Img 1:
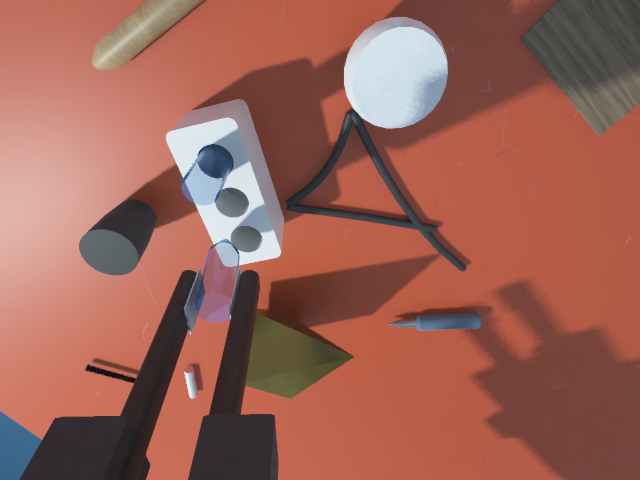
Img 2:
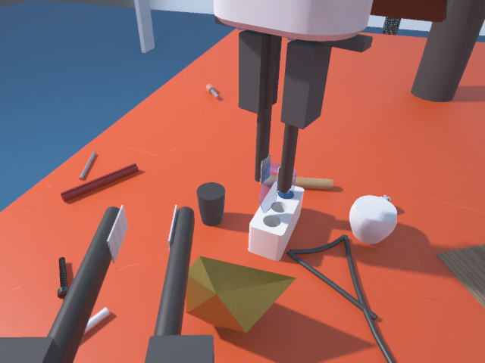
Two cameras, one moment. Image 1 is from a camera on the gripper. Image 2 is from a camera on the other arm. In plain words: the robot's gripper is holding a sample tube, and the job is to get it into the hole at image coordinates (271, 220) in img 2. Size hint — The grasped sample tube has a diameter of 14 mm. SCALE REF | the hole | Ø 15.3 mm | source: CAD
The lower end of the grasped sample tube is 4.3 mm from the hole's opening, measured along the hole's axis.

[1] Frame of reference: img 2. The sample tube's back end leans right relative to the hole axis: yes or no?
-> Yes
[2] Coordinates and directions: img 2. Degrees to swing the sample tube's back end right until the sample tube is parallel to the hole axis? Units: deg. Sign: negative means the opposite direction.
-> -7
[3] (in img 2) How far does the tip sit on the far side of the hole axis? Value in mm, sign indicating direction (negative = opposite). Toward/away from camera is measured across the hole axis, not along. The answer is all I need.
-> 6
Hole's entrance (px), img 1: [246, 239]
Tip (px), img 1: [225, 241]
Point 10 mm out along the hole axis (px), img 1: [243, 251]
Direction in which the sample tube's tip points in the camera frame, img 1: [-0.14, -0.50, 0.86]
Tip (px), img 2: [264, 212]
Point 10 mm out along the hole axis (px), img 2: [272, 212]
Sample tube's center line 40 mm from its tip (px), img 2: [273, 175]
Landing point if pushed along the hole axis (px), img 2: [264, 215]
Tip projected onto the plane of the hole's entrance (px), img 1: [227, 236]
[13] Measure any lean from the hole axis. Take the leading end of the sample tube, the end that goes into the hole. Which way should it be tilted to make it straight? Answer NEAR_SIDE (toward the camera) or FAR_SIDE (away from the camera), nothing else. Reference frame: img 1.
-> NEAR_SIDE
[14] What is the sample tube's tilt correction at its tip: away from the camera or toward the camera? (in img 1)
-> The tip needs 5° toward the camera.
